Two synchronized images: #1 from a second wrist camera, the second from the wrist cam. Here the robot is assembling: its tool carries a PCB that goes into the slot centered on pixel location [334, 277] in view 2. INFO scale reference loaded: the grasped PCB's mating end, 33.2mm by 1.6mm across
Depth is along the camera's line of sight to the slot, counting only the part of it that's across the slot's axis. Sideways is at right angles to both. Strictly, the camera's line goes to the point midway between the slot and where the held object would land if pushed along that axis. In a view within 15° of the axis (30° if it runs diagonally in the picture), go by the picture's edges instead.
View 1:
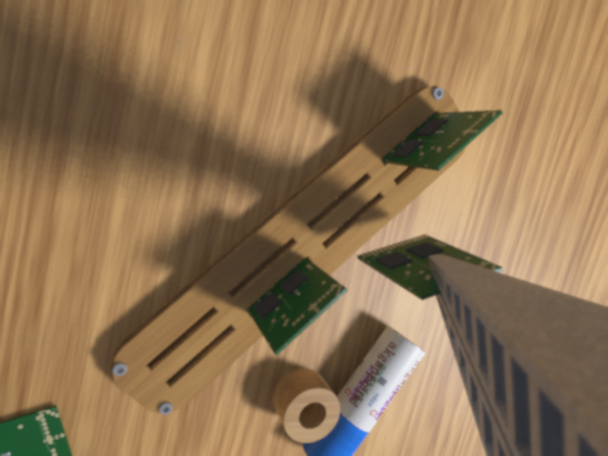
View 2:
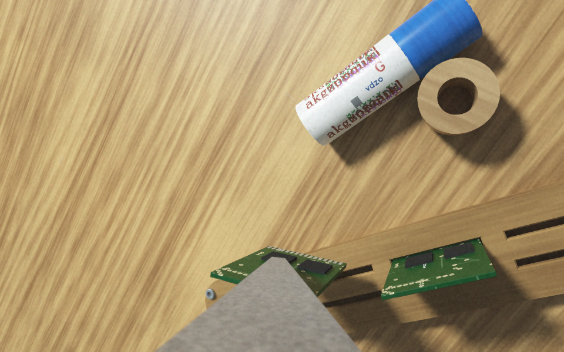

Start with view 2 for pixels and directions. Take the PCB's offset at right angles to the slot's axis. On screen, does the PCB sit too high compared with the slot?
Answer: Yes

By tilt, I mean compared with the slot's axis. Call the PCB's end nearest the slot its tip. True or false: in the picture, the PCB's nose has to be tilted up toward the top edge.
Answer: True

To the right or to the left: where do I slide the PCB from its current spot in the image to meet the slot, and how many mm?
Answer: To the right, 8.3 mm

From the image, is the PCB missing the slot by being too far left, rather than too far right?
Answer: Yes

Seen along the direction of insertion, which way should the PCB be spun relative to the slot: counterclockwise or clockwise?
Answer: It should be spun counterclockwise.

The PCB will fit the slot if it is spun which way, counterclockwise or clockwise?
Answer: counterclockwise

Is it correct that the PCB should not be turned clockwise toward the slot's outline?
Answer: Yes
